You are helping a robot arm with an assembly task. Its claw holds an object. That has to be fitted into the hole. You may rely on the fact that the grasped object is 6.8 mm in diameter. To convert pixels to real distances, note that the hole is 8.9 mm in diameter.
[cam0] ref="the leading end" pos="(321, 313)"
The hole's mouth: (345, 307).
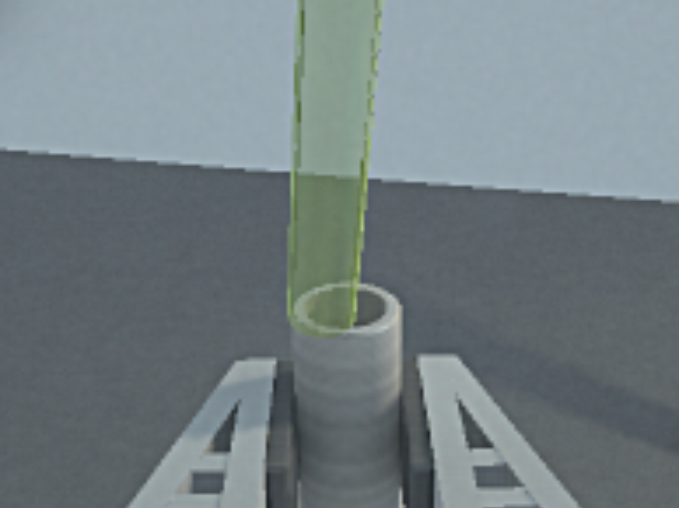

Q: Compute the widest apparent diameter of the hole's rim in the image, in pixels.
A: 83
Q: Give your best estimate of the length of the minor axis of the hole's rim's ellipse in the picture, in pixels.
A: 41
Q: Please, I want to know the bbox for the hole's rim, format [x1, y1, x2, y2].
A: [304, 287, 387, 328]
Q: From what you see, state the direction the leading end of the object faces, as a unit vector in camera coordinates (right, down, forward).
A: [-0.07, 0.77, 0.64]
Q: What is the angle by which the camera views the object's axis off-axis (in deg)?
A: 42
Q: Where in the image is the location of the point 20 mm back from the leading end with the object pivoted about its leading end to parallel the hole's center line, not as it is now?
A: (316, 124)
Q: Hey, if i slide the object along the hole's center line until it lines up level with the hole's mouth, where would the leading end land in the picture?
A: (322, 346)
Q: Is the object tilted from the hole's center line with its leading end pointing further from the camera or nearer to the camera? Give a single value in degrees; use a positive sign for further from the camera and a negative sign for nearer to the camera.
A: 18
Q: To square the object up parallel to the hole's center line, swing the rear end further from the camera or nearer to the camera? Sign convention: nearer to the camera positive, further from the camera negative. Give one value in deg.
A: -18
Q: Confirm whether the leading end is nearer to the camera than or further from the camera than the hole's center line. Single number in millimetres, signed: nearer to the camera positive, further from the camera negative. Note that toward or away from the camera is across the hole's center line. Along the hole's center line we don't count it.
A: 7.9
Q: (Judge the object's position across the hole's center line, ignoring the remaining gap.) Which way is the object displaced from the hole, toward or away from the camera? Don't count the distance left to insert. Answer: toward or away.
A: toward
